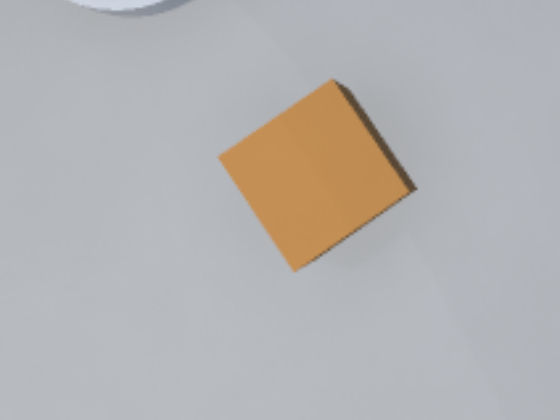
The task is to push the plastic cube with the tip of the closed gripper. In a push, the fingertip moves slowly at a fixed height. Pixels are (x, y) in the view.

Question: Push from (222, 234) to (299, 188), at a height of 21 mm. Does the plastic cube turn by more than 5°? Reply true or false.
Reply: false
